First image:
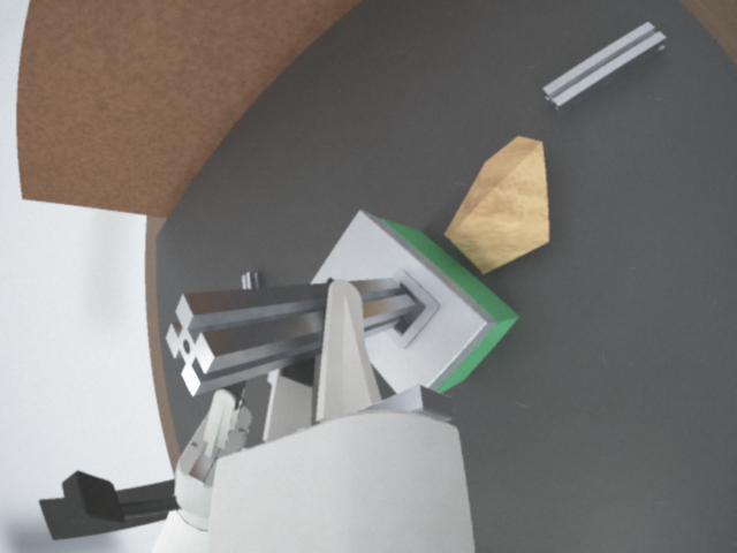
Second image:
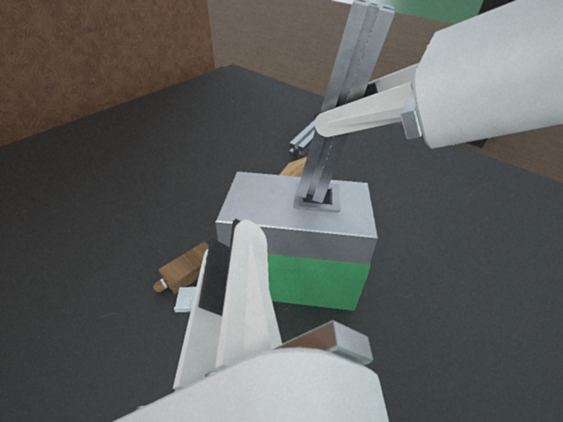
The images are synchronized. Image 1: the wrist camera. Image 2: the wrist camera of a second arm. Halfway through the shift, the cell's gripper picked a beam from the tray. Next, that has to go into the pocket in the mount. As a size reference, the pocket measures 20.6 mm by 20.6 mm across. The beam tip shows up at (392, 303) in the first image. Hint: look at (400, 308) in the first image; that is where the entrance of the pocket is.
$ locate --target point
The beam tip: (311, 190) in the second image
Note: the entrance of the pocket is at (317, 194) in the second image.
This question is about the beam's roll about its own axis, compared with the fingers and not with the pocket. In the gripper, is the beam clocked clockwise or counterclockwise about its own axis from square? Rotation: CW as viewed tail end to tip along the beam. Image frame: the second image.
counterclockwise
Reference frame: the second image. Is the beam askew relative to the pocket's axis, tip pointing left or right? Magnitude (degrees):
left, 10°
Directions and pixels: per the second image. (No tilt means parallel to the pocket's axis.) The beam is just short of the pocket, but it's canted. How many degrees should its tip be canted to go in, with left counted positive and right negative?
-10°
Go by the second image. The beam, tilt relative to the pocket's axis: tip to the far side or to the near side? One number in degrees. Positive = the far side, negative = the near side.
4
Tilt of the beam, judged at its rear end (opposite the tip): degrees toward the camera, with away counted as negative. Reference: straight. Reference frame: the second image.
4°
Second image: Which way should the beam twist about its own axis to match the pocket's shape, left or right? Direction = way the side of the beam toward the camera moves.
right
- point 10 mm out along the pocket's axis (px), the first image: (391, 307)
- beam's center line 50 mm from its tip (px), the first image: (339, 315)
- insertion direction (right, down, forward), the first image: [0.58, 0.13, 0.81]
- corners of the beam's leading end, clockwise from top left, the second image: (301, 179), (325, 186), (322, 203), (295, 194)
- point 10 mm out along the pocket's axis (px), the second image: (318, 183)
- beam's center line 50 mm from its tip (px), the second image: (331, 132)
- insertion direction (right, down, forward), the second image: [-0.03, 0.78, 0.63]
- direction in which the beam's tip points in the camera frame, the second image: [-0.19, 0.71, 0.68]
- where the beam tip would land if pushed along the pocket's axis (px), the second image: (310, 194)
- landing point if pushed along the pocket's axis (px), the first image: (395, 303)
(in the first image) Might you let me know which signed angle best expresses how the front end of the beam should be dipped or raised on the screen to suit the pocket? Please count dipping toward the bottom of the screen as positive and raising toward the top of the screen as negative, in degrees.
+9°
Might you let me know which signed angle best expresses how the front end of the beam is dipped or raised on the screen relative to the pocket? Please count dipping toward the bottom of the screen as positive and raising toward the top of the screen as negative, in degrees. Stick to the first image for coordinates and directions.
-9°
